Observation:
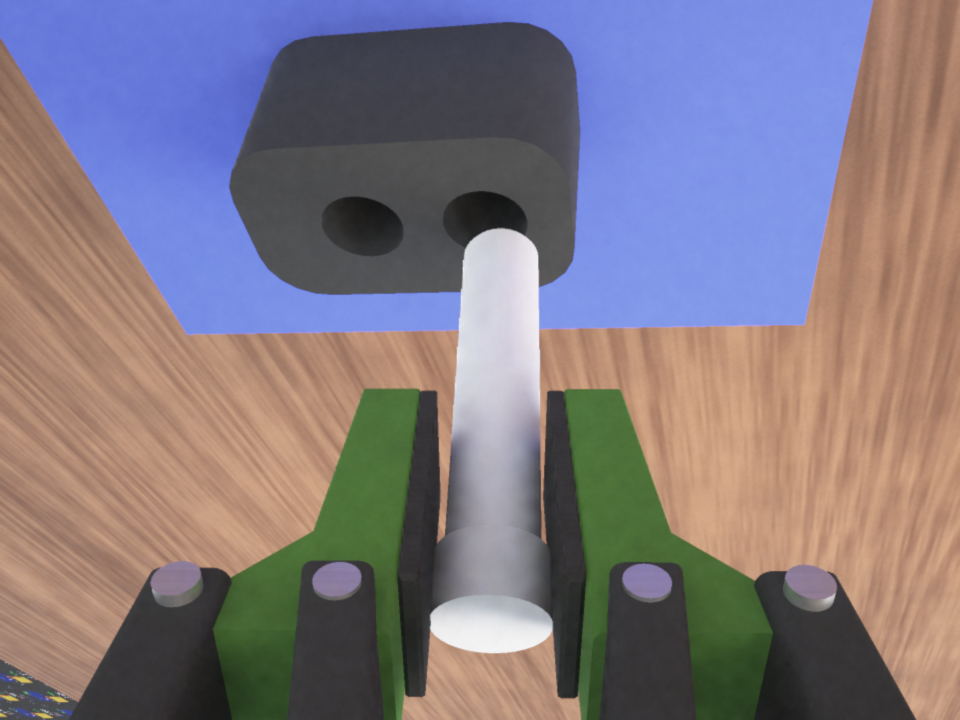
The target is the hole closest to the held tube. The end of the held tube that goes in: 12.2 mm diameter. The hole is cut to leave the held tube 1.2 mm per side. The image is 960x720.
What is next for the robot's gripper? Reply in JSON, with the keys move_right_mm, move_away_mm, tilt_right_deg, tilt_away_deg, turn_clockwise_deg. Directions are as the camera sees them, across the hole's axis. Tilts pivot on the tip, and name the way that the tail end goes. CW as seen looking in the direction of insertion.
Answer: {"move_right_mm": -3.3, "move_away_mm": 0.1, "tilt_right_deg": -3, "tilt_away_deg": 6, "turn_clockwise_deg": 0}
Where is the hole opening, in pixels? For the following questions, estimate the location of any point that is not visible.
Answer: (485, 223)
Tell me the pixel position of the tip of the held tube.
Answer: (501, 254)
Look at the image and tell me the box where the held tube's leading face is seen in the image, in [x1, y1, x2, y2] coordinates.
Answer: [468, 228, 534, 279]
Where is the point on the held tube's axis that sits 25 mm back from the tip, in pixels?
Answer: (497, 366)
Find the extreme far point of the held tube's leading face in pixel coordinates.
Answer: (498, 278)
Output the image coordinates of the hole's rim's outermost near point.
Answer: (488, 191)
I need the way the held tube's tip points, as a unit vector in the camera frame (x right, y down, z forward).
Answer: [0.04, -0.74, 0.67]
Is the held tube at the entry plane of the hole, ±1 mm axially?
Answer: No
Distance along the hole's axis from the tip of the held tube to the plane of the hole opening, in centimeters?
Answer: 0.7 cm
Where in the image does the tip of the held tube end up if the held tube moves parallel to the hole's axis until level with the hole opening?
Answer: (504, 224)
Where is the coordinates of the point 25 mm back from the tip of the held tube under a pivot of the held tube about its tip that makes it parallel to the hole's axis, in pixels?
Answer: (487, 376)
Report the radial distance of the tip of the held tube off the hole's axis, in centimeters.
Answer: 0.3
